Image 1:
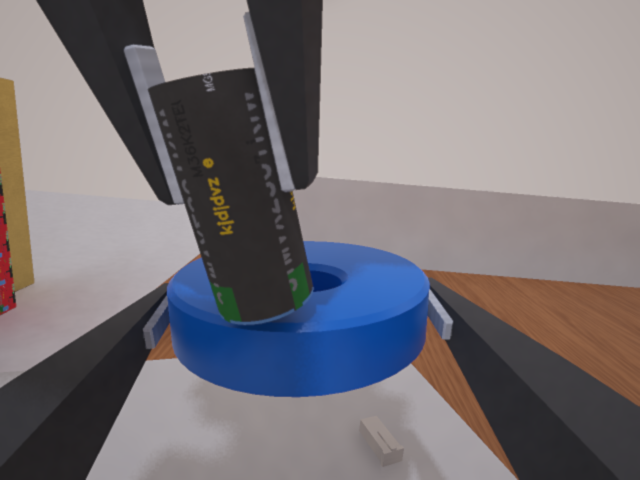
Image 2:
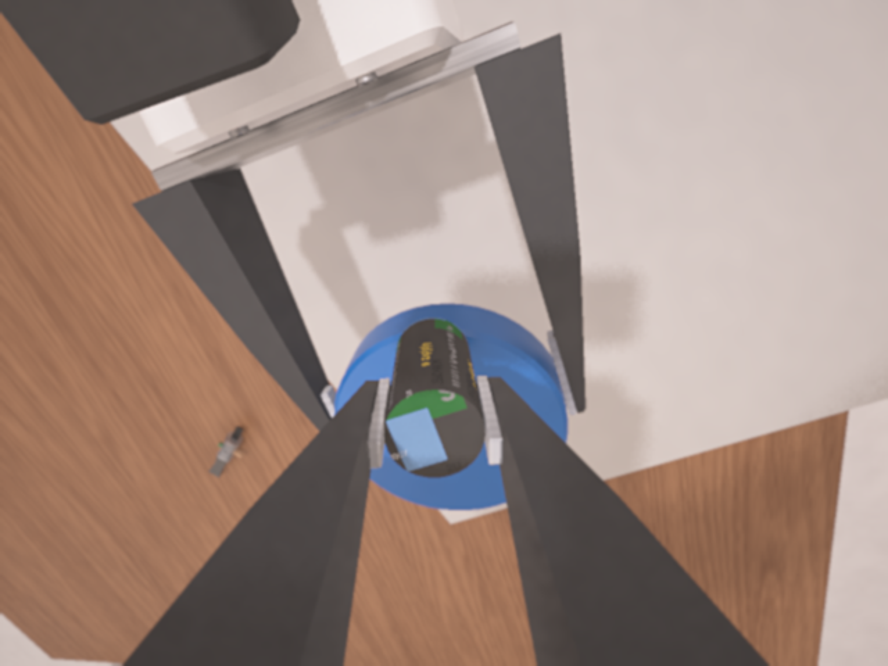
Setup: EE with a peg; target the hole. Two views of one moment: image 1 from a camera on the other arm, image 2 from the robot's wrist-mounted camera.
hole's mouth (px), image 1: (303, 276)
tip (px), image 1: (266, 296)
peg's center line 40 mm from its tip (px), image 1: (214, 100)
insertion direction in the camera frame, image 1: [0.00, 0.97, 0.23]
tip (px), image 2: (432, 352)
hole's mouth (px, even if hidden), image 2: (438, 417)
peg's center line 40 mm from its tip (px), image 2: (434, 426)
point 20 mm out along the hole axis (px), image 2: (430, 463)
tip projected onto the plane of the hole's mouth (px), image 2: (434, 344)
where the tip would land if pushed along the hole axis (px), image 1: (267, 314)
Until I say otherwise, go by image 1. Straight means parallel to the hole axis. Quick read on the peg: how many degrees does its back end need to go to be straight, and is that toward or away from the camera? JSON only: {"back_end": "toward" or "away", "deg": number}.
{"back_end": "away", "deg": 6}
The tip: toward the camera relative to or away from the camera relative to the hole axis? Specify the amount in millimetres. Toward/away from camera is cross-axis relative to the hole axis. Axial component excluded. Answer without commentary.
toward, 25.0 mm
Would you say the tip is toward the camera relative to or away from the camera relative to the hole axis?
toward
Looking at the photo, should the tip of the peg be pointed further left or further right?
It should be pointed further left.
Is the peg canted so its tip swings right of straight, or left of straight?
Right
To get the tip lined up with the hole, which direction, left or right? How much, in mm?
right, 9.0 mm
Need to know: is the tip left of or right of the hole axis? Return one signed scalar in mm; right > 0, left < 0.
-9.0
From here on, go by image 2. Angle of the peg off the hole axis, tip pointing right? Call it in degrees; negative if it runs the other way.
-6
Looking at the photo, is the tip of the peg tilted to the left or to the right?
To the left.
